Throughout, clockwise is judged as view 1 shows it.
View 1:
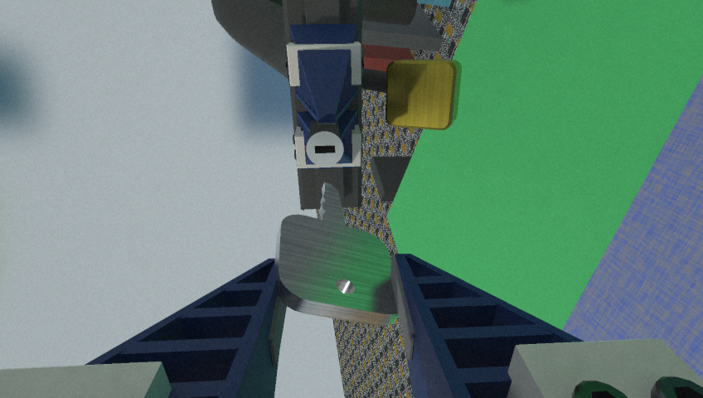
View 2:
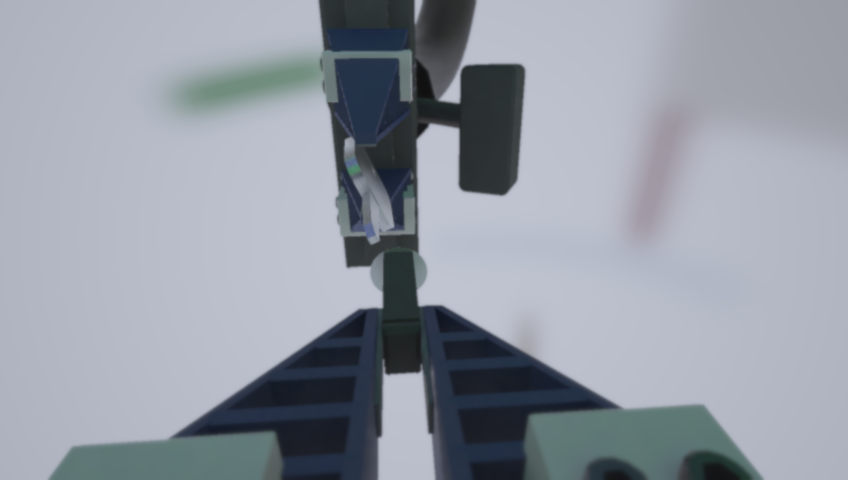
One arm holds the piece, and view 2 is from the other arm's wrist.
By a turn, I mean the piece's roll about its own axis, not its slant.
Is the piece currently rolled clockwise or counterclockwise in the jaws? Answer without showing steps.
Clockwise
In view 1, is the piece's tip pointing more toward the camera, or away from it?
Away
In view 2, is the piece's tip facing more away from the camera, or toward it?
Toward
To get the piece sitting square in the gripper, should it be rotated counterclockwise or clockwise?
Counterclockwise
